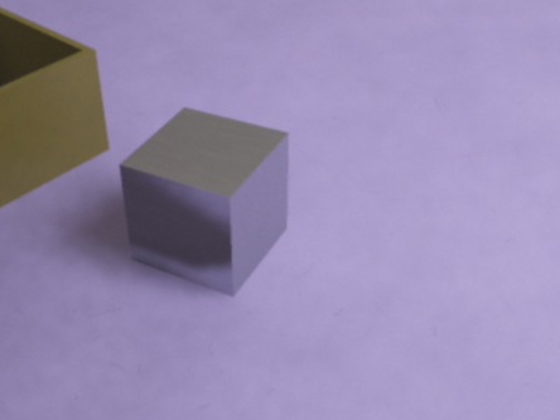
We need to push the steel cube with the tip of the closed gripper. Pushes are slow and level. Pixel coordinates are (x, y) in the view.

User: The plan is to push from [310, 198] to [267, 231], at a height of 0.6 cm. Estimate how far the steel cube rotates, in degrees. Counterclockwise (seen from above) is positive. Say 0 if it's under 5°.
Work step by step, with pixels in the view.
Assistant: In the view, it goes mostly left.
The center of mass is at [207, 198]. Projected to the push's height, it's at [209, 233].
The push's line passes below the center of mass.
Pushing left, below the center of mass, turns it clockwise.
Answer: -22
